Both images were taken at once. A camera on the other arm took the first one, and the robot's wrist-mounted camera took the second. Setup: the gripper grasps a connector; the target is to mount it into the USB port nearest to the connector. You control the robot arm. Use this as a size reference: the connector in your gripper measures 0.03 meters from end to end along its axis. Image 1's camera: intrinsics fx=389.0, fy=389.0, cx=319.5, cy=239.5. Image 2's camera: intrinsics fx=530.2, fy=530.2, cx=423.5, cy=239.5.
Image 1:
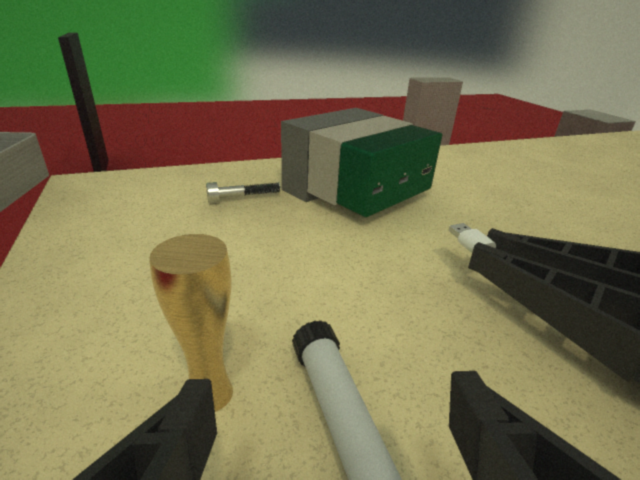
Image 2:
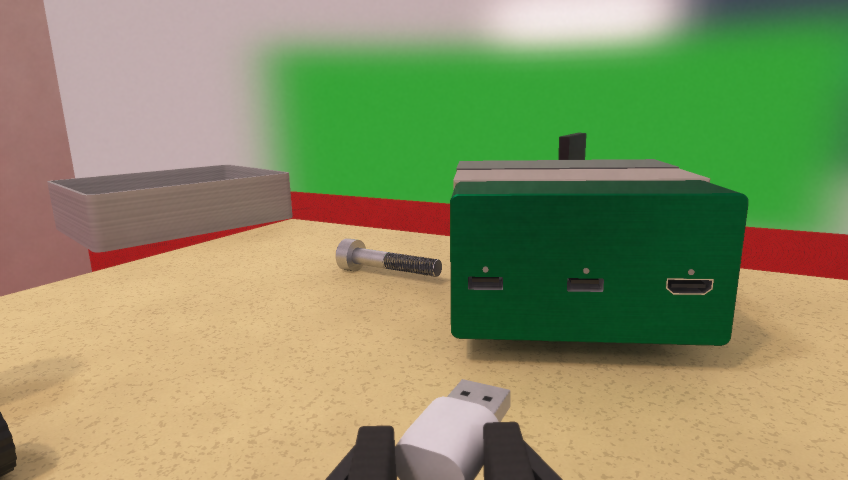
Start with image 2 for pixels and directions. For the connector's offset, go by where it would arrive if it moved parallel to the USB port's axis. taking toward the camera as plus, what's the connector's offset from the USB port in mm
-3.0 mm
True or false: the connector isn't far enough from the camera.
False
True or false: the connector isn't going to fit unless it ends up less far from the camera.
True
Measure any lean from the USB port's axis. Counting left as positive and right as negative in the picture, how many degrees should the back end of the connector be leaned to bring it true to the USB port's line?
-22°
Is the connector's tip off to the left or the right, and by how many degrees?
The right, 22°
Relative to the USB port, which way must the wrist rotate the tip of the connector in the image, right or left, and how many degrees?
Left, 22 degrees
